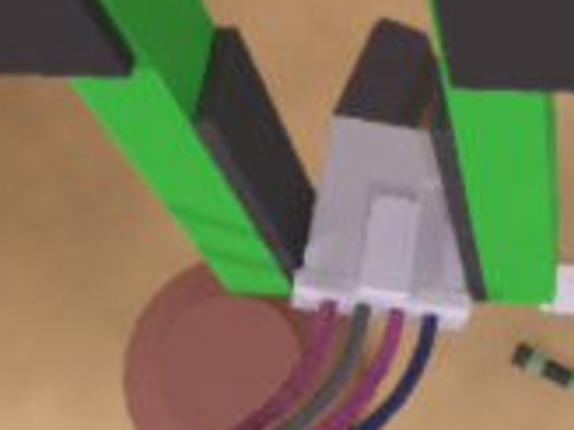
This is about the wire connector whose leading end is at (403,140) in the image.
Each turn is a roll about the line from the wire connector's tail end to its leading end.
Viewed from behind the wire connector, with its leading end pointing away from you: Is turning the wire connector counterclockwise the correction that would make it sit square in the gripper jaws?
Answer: yes
